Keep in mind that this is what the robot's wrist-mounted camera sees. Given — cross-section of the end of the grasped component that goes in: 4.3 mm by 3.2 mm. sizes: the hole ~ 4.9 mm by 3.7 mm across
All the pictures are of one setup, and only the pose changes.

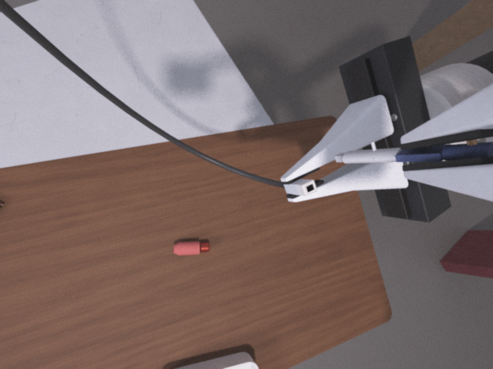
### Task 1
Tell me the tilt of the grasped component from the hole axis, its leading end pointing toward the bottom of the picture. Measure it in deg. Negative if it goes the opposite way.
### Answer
0

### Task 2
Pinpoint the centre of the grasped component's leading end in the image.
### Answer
(338, 157)

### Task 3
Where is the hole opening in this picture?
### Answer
(310, 188)

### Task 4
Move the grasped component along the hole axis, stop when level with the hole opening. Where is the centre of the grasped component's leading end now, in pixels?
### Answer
(304, 159)

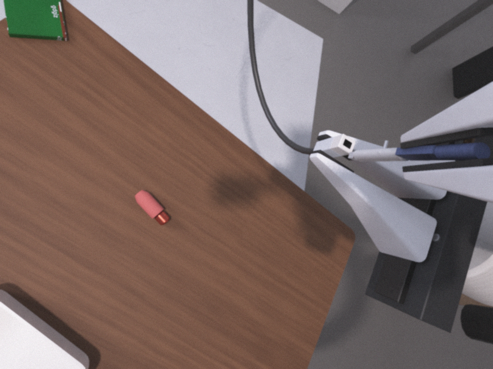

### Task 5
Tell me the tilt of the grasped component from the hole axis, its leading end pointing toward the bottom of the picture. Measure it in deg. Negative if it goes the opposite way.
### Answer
-5

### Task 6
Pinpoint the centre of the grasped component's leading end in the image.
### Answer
(352, 156)

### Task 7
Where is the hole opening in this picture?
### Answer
(347, 143)

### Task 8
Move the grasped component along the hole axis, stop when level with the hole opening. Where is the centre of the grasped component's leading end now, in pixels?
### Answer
(348, 156)

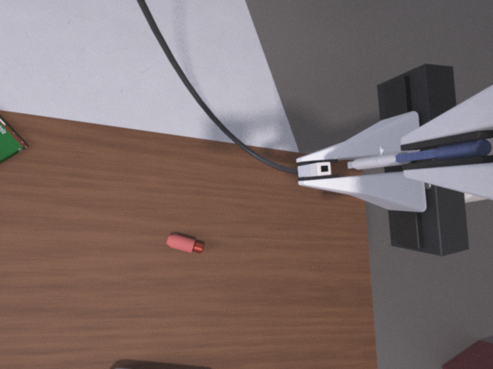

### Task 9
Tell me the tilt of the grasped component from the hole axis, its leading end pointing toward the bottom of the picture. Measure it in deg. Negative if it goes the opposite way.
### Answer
0

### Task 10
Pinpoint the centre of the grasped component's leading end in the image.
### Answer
(351, 165)

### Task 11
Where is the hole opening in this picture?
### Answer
(324, 168)

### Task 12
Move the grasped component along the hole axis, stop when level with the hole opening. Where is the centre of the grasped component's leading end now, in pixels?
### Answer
(324, 168)

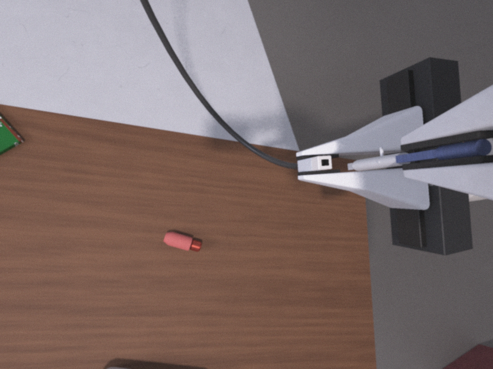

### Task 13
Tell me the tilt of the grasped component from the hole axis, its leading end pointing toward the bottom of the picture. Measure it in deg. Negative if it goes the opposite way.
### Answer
1

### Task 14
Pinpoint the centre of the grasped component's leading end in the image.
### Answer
(351, 166)

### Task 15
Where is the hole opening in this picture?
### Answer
(325, 162)

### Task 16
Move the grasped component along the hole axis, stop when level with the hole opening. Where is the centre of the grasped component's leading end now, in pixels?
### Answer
(329, 169)
